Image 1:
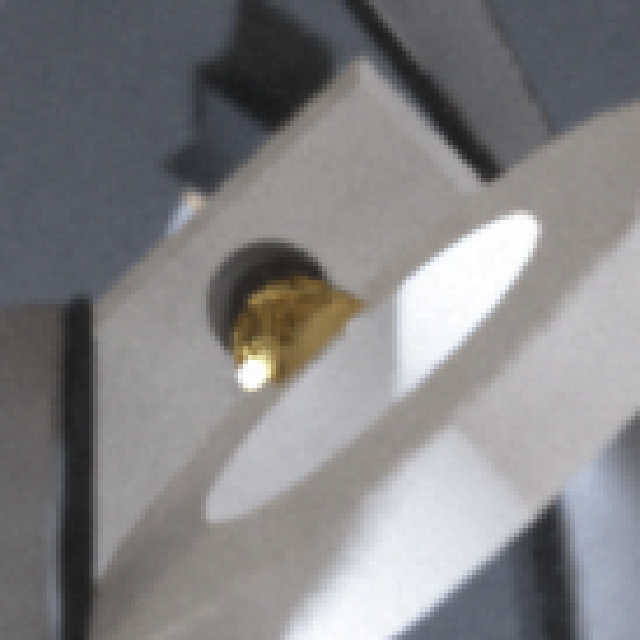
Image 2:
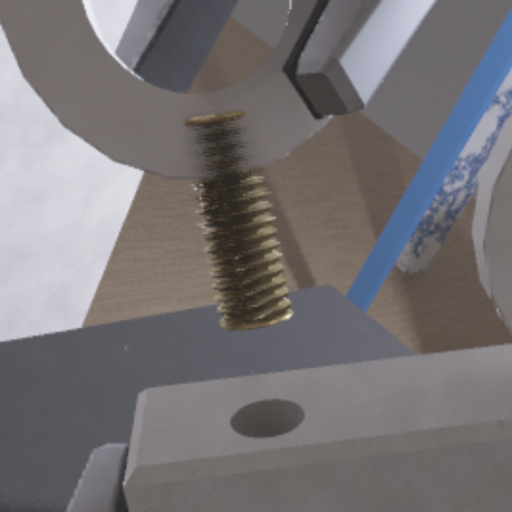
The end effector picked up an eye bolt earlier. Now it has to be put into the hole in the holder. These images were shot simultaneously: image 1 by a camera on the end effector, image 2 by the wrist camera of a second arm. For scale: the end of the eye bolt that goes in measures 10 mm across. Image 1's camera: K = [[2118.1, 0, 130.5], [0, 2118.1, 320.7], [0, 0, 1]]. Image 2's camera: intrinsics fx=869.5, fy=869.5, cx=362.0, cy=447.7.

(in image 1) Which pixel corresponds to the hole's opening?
(269, 304)

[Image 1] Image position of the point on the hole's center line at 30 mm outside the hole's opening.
(238, 280)

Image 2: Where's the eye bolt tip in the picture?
(257, 321)

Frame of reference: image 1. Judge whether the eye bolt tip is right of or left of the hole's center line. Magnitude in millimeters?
Right, 3 mm

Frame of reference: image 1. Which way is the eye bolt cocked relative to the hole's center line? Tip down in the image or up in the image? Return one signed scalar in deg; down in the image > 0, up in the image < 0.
-7

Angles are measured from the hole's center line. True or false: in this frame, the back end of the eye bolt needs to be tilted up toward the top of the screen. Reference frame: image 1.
True

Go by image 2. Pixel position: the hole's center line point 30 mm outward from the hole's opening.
(236, 200)

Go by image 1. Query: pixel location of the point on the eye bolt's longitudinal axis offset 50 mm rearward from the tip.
(439, 429)

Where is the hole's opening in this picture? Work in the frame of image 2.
(267, 417)

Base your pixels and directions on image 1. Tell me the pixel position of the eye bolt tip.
(296, 344)

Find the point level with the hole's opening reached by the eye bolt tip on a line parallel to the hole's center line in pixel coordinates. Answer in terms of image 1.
(305, 349)

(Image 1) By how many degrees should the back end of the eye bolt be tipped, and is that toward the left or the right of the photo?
11°, toward the left.

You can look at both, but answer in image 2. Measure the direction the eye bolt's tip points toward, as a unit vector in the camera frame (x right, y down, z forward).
[0.16, 0.92, 0.35]

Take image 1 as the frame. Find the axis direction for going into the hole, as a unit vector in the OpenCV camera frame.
[0.13, 0.04, 0.99]

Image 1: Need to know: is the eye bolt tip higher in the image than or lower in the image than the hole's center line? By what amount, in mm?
Lower, 4 mm

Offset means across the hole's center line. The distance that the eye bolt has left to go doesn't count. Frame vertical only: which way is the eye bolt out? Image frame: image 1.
Toward the bottom

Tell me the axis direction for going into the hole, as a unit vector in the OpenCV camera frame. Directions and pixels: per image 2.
[0.06, 0.84, 0.55]

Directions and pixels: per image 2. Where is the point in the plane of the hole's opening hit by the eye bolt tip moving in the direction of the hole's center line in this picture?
(268, 401)
